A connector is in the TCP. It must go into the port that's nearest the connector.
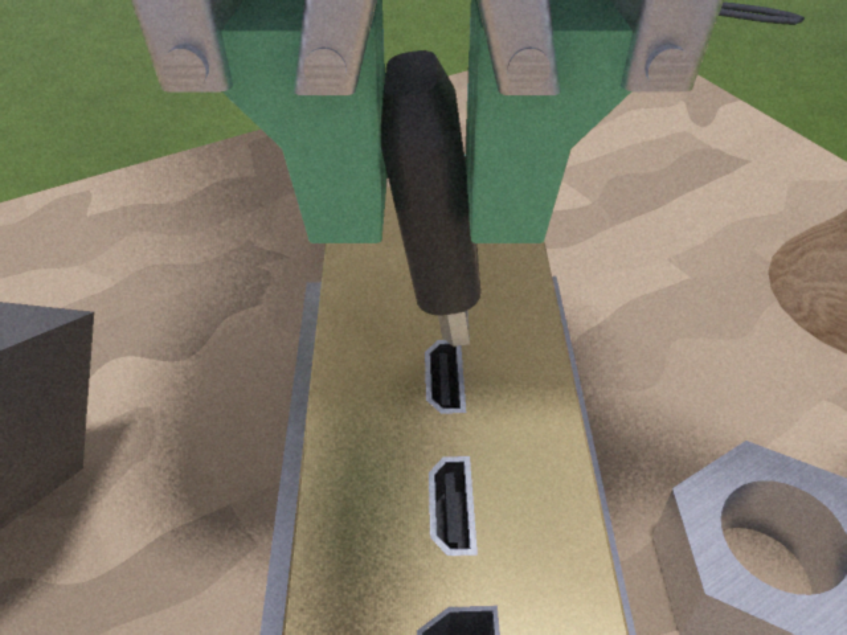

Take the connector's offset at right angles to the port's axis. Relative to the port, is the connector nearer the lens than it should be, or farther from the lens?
Farther
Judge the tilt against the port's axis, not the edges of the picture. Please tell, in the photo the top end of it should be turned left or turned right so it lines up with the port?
right
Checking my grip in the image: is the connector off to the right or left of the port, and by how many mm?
Right, 1.6 mm
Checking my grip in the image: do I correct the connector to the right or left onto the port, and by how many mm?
Left, 1.6 mm
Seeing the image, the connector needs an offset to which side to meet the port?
The left
